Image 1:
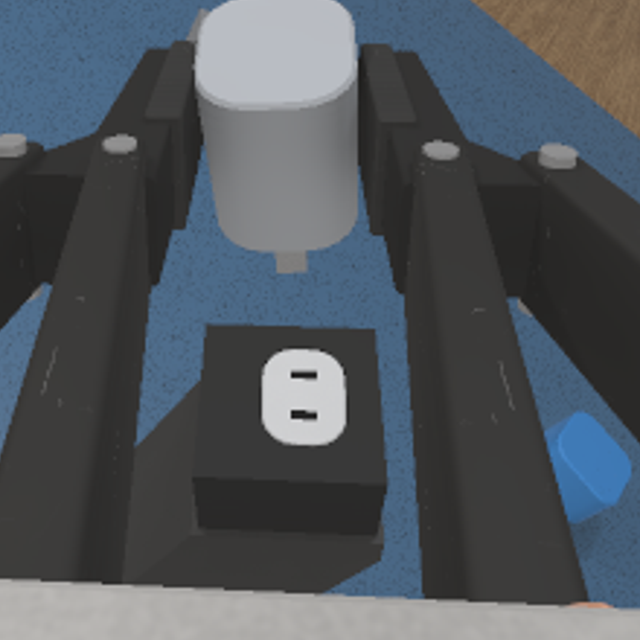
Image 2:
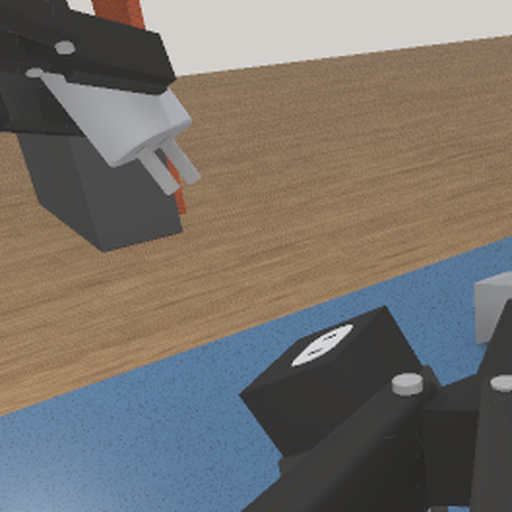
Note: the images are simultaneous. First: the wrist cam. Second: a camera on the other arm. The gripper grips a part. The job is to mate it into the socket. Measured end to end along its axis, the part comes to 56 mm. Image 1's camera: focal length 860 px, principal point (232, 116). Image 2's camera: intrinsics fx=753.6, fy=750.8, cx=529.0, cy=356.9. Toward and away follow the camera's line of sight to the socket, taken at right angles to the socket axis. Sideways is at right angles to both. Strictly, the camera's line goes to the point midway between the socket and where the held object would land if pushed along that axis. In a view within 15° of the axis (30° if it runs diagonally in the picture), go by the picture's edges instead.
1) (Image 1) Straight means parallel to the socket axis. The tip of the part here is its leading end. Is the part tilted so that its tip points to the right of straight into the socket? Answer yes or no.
yes
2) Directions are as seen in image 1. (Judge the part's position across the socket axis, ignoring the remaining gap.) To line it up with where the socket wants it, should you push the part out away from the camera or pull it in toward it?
Push out
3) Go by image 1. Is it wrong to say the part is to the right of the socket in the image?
Yes
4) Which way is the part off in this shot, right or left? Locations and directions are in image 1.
It's off to the left.
